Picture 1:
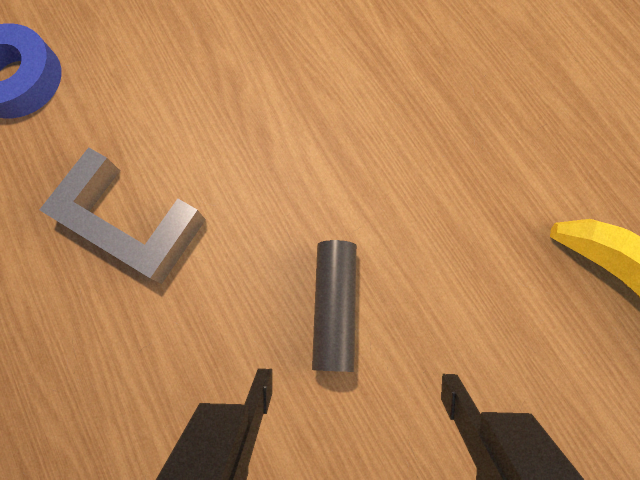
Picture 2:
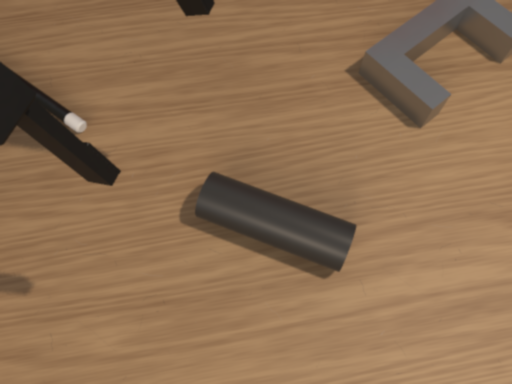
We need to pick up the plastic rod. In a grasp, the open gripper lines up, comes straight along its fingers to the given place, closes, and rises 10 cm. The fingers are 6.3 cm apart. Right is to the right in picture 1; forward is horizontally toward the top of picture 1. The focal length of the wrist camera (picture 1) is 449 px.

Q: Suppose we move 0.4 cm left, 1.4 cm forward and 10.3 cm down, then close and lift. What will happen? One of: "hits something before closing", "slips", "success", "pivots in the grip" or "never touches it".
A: success

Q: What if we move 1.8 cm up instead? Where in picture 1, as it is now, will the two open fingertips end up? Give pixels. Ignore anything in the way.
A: (265, 382) and (453, 388)

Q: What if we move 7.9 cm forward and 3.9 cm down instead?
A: (286, 215) and (411, 217)

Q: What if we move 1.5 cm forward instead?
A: (273, 339) and (438, 343)

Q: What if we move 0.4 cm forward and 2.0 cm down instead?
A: (278, 368) and (429, 373)

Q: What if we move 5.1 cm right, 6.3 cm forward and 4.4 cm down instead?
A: (386, 247) and (512, 250)

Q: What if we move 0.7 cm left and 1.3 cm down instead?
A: (259, 380) and (417, 384)

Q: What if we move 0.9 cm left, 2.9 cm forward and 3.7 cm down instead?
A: (263, 315) and (397, 318)

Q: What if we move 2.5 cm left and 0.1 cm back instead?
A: (207, 384) and (375, 389)
